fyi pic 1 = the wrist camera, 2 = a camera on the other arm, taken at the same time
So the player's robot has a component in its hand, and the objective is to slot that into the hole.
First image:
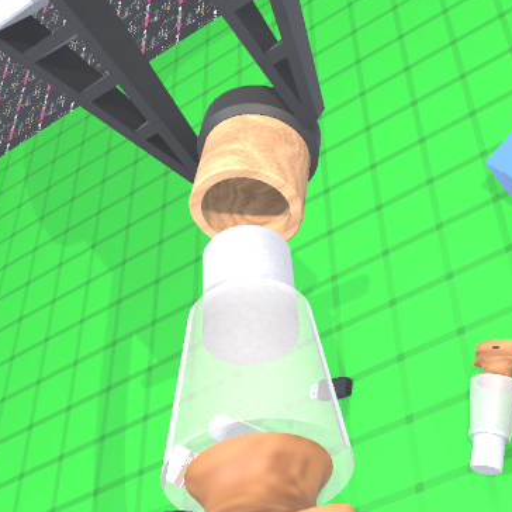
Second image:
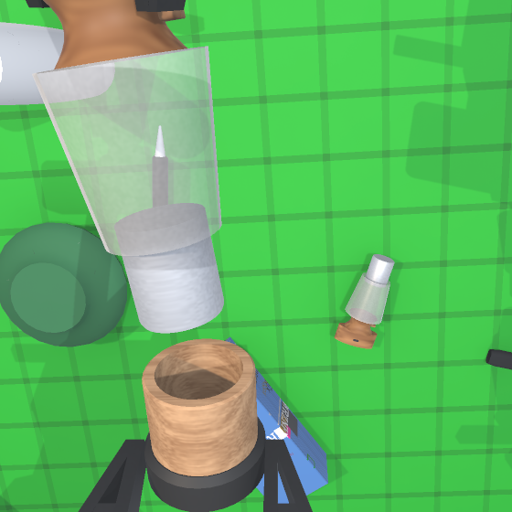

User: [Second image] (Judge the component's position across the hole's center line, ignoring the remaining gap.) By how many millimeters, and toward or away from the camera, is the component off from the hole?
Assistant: 1 mm away from the camera.

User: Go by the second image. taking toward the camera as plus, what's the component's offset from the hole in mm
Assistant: -1 mm

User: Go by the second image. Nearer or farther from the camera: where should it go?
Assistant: nearer

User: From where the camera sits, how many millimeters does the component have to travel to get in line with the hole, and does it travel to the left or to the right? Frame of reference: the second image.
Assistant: 2 mm, to the right

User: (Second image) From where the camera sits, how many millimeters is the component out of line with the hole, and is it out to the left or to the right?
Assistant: 2 mm, to the left

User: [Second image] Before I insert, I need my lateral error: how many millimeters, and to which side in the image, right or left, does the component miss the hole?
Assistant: 2 mm, left

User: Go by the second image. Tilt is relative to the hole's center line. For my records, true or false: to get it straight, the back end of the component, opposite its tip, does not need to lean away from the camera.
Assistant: True

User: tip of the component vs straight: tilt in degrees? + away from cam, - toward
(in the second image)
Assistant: -7.3°

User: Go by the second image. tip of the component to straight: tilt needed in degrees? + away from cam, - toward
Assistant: +7.3°

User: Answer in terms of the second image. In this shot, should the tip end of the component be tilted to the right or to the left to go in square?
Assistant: It should be tilted to the left.
